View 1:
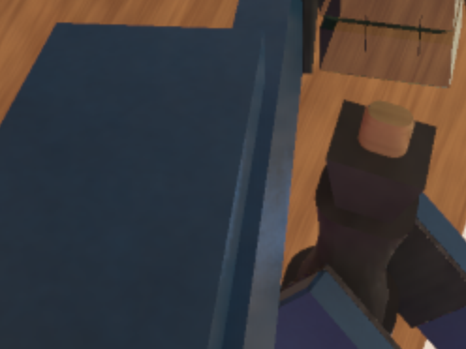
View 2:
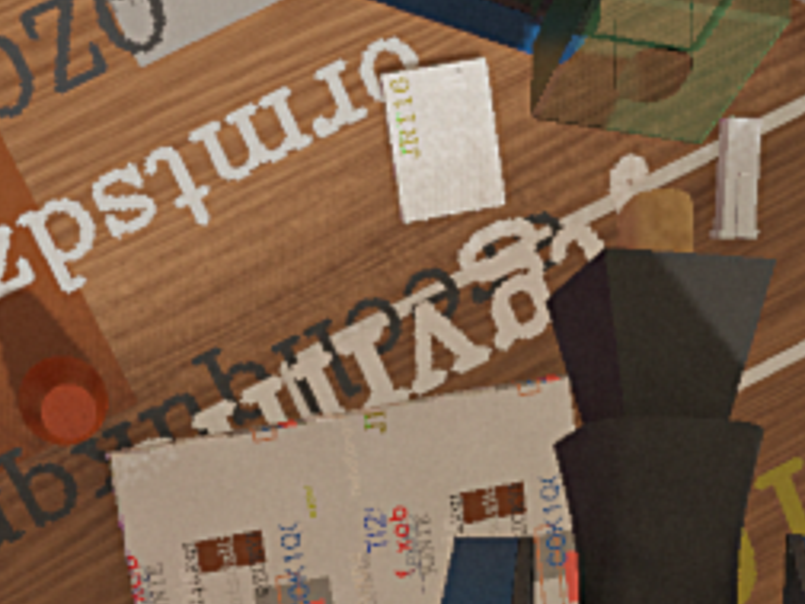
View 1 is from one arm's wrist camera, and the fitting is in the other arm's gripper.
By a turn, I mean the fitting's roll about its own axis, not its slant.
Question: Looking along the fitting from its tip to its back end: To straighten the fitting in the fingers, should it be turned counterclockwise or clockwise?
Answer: clockwise
